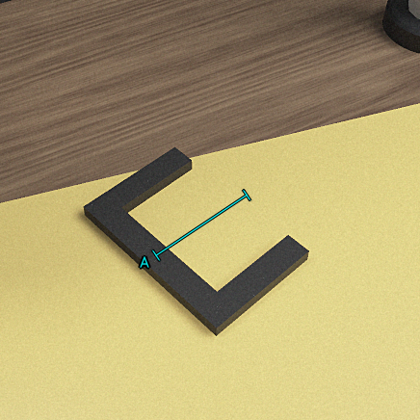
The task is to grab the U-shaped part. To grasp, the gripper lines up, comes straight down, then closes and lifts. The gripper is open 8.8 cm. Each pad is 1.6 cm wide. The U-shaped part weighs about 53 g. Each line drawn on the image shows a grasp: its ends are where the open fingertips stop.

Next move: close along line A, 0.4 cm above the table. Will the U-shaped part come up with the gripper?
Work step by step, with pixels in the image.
Open fingertips: (156, 255) and (246, 195)
Way in: a finger hits the U-shaped part at (147, 244).
Answer: No
